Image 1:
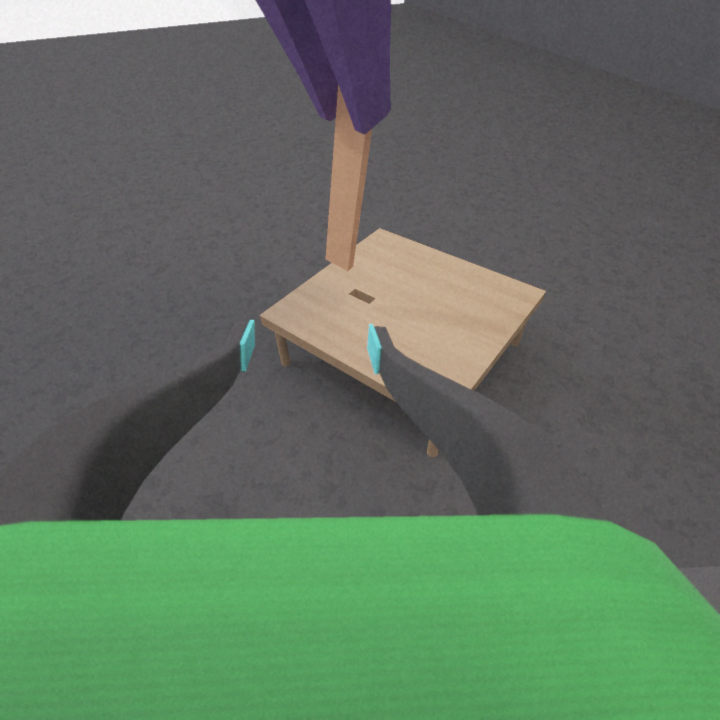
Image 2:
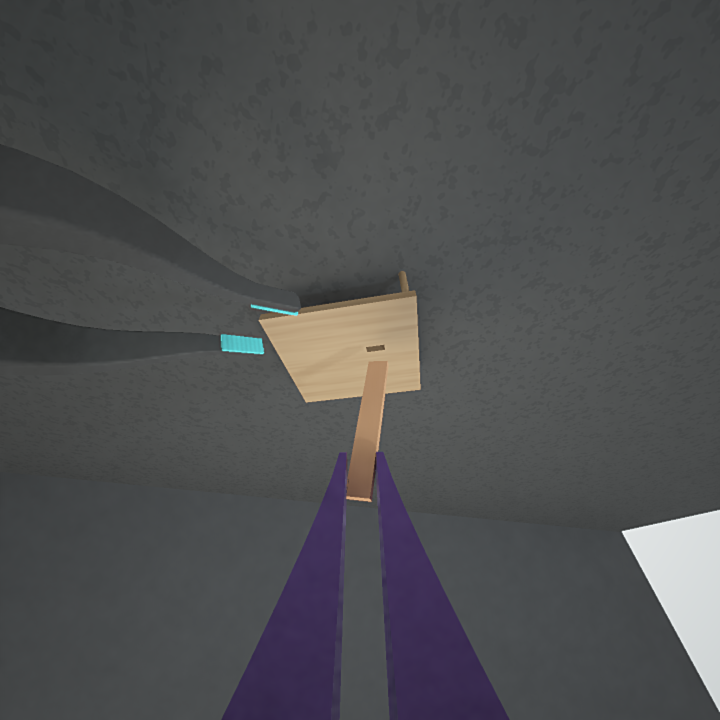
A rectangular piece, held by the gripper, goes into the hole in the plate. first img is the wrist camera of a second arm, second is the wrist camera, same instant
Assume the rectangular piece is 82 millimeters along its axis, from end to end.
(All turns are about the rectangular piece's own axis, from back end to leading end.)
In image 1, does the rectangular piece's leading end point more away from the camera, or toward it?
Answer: Away

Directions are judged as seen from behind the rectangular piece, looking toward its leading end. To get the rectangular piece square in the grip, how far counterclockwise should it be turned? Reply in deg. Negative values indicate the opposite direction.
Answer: -14

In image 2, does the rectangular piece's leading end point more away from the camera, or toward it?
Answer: Away

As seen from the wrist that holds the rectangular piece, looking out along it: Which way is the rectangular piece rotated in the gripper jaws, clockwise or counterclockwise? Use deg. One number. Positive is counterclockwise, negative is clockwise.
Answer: +14

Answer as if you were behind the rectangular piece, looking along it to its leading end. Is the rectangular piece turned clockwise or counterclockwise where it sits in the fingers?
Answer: Counterclockwise
